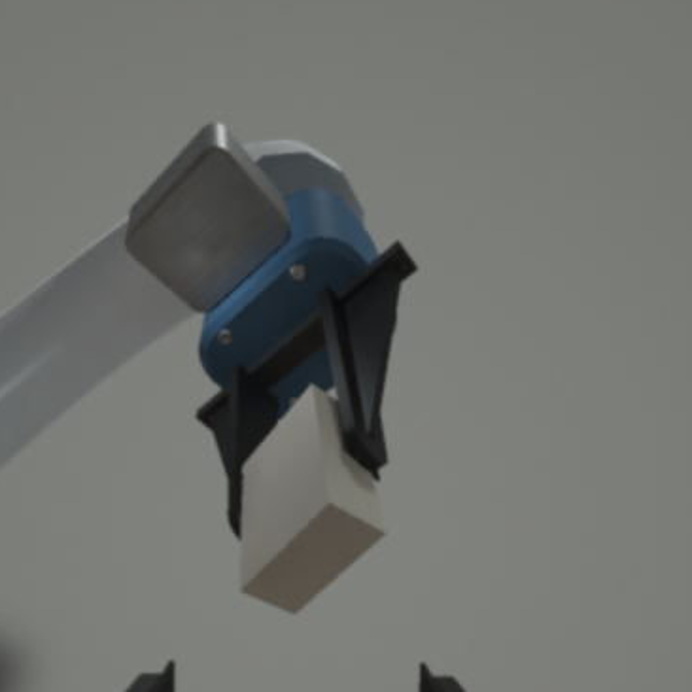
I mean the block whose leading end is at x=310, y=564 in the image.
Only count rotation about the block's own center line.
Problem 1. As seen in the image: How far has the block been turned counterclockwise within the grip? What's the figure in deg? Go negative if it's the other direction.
11
